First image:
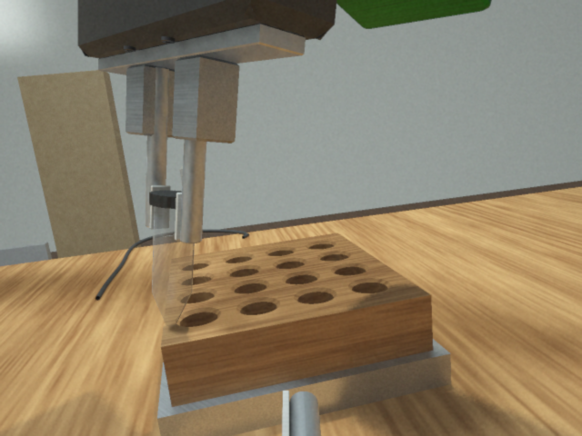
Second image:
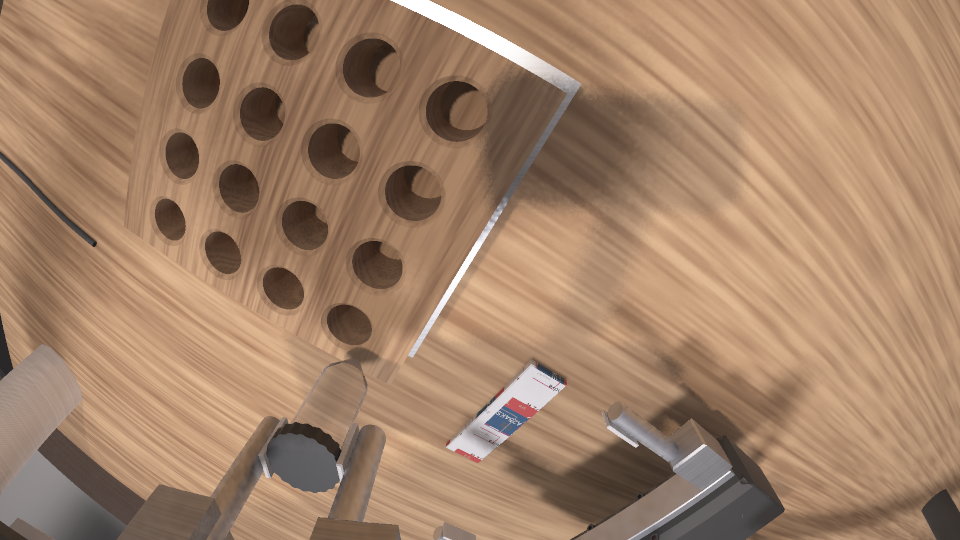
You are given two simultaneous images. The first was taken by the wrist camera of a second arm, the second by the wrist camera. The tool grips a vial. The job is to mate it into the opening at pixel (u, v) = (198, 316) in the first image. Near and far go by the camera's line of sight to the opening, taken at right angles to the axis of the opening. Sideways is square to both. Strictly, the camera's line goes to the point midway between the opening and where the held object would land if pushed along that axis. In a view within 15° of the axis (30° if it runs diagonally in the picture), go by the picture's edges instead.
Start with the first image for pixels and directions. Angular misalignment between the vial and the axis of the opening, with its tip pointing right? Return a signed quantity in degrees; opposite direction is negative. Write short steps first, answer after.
Tip at (170, 324)
50 mm back along its center line: (175, 218)
If it were straight, that would be at (152, 219)
The difference has a component of 22.4 px right
At about 2.35 px/mm, that's 22.4 / 2.35 = 9.5 mm
Its tail end leans asin(9.5 / 50) = 11° that way, so its tip points left
Final answer: -11

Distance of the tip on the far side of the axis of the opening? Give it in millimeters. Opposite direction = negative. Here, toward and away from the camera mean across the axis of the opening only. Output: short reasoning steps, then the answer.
The first image: tip at (170, 324), opening at (198, 316)
The second image: tip at (354, 363), opening at (347, 328)
Let g be the gap along the axis, d the offset away from the first image's camera, and s the offset to the right in the first image
s ≈ -13.1 mm
In the first image it looks -1.1 mm out along the axis: 0.92 g + 0.38 d + 0.01 s = -1.1
In the second image it looks 9.5 mm across the axis (right is positive): -0.99 d - 0.16 s = 9.5
Solving: g = 2.0 mm, d = -7.5 mm
Final answer: -7.5
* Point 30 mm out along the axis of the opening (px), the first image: (189, 258)
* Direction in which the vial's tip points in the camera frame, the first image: [-0.08, 0.98, 0.18]
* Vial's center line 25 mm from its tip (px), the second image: (336, 396)
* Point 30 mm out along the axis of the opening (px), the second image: (317, 377)
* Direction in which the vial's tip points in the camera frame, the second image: [0.00, -0.28, 0.96]
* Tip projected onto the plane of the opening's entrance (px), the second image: (356, 359)
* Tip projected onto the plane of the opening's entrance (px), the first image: (171, 328)
